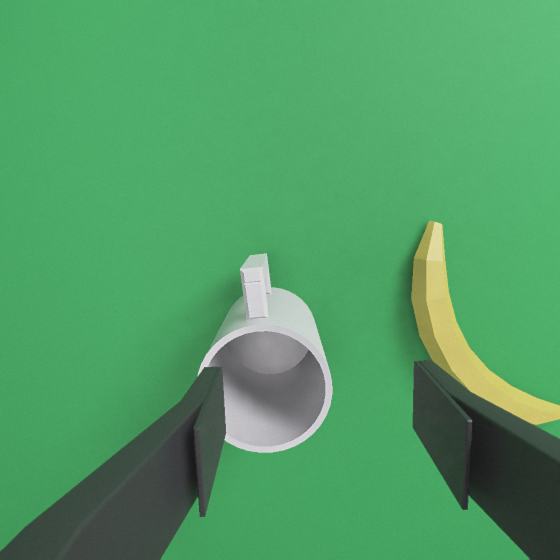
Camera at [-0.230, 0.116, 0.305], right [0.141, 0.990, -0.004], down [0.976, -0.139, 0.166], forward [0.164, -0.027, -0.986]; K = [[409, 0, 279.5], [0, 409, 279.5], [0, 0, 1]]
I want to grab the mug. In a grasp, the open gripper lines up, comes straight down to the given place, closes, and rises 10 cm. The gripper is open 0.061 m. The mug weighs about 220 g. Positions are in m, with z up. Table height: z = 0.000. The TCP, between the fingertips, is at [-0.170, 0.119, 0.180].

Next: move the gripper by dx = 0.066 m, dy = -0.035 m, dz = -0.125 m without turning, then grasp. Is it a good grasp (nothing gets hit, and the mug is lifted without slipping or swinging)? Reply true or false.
false

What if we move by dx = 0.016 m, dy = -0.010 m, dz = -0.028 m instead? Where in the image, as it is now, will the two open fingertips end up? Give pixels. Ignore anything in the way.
[216, 408] and [369, 404]

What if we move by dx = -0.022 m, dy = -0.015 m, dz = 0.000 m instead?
[165, 341] and [358, 335]
